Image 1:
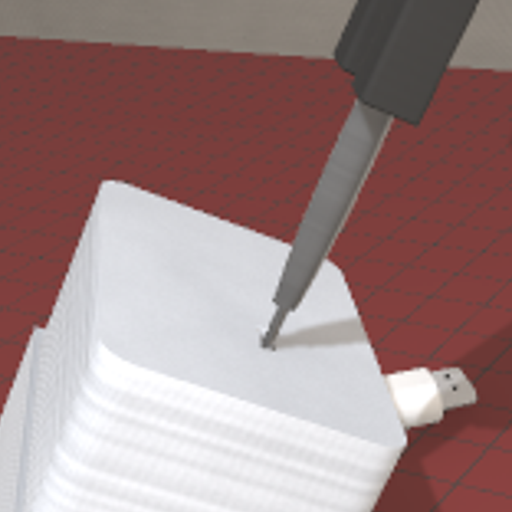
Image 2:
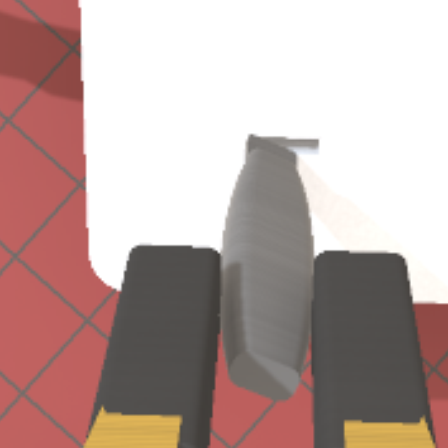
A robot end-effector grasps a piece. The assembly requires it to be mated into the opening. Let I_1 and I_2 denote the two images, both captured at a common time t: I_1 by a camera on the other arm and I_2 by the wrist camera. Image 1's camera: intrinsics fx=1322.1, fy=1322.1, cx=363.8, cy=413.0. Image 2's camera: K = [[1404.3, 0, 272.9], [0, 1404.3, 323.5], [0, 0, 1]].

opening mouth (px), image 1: (266, 338)
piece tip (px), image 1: (267, 343)
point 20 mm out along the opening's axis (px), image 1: (313, 236)
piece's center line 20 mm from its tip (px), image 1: (314, 240)
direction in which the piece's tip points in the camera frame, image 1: [-0.42, 0.83, 0.38]
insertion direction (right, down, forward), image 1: [-0.42, 0.83, 0.38]
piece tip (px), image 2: (271, 145)
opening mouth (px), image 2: (289, 147)
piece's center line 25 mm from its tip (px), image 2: (269, 221)
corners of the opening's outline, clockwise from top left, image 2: (259, 138), (319, 140), (318, 155), (259, 153)
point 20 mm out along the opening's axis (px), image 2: (289, 206)
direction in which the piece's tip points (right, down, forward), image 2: [0.01, -0.47, 0.88]
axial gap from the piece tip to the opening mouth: 0.02 cm
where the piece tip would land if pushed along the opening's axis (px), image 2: (271, 145)
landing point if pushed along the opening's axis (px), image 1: (267, 343)
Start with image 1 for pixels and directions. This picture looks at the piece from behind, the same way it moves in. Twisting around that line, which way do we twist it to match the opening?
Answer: Counterclockwise.
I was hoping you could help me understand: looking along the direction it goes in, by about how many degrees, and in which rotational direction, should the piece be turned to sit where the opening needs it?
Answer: 22° counterclockwise
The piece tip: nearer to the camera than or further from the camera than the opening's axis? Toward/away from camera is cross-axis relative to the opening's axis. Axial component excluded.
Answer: nearer
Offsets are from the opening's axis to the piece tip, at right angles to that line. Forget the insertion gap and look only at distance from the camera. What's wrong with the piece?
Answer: Too close to the camera.
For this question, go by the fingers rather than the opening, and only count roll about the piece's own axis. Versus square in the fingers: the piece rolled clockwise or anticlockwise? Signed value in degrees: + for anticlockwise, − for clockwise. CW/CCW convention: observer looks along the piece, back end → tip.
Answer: -22
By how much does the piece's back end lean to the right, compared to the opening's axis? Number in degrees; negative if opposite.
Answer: 0
